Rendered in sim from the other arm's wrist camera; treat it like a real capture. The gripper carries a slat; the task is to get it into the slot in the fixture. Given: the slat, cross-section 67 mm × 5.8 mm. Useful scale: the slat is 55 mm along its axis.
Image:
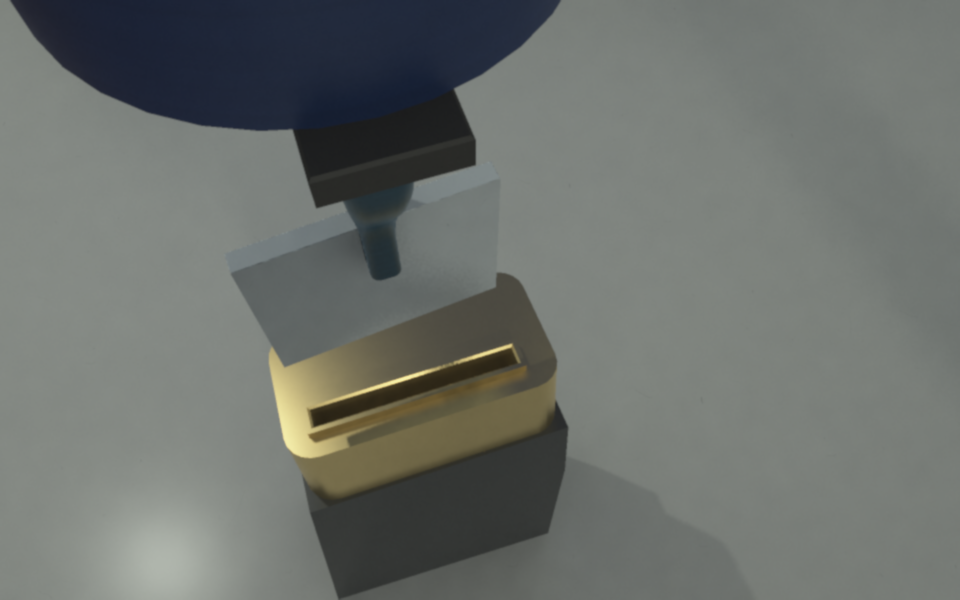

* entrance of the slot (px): (414, 384)
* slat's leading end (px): (389, 318)
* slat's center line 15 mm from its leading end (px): (384, 294)
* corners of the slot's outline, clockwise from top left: (309, 408), (511, 345), (518, 361), (313, 426)
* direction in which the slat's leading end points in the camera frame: [0.00, 0.46, 0.89]
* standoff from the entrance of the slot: 26 mm
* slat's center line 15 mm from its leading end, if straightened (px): (381, 287)
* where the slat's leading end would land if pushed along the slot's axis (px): (401, 364)
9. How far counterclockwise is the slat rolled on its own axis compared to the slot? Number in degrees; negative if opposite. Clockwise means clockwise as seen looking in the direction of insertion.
5
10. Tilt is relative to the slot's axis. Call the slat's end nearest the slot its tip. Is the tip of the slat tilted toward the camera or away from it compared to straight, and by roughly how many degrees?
Away from the camera, 10°
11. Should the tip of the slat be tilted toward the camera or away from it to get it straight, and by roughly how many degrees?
Toward the camera, 10°
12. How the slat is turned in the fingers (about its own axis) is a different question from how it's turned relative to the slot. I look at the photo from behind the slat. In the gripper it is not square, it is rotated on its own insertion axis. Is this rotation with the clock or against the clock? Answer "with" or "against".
against
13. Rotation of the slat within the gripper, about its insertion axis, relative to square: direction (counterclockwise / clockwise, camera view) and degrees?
counterclockwise, 5°
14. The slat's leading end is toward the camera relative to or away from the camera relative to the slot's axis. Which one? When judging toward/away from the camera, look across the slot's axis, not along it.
away
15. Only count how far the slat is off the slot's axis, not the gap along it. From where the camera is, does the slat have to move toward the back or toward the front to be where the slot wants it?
front
